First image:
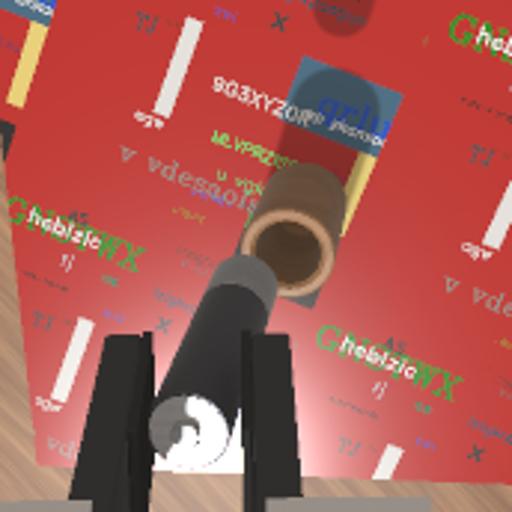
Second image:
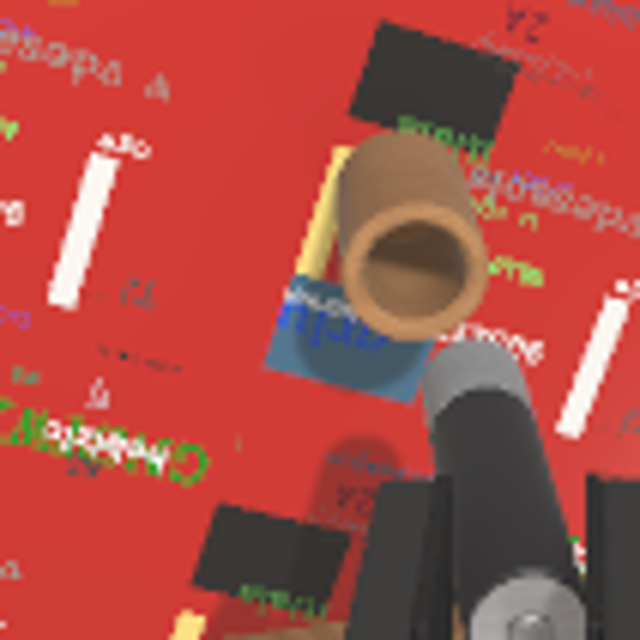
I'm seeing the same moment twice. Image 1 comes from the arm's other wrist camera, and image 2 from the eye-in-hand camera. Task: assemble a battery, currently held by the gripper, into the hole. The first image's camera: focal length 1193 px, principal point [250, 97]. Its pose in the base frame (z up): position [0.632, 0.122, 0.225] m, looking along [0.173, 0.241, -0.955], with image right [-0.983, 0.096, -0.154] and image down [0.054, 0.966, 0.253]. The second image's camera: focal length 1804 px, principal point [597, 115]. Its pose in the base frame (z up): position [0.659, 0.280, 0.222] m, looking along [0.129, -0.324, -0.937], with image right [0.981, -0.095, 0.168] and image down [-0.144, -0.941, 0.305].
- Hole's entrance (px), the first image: [287, 254]
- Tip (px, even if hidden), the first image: [244, 284]
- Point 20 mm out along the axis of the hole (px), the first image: [271, 302]
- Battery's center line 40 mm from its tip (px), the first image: [193, 415]
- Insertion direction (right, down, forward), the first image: [0.15, -0.25, 0.96]
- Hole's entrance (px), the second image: [416, 274]
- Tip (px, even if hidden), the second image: [471, 383]
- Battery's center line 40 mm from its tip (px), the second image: [522, 602]
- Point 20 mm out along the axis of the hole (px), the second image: [430, 351]
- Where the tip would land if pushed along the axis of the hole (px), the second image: [452, 299]
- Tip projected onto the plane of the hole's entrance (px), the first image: [264, 235]

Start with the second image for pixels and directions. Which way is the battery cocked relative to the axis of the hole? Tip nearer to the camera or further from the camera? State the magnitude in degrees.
0.0°

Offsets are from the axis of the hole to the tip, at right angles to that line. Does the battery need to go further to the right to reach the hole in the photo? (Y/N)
N

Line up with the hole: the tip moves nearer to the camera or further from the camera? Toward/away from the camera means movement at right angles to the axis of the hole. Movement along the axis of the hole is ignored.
Nearer
